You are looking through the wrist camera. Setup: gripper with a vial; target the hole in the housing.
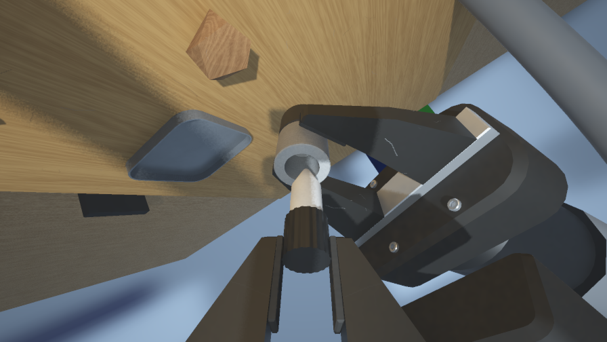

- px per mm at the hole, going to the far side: 2.0
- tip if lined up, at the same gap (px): [301, 170]
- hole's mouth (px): [302, 167]
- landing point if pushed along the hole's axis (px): [306, 168]
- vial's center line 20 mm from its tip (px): [306, 212]

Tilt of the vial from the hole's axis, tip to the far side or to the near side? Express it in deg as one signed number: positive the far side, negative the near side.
1
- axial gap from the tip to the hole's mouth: 1.7 mm
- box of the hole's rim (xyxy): [284, 153, 319, 180]
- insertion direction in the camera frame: [0.01, -0.65, 0.76]
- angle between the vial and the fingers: 1°
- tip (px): [306, 171]

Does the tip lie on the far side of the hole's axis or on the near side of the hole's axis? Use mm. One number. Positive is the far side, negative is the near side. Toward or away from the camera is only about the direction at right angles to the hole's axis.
0.1
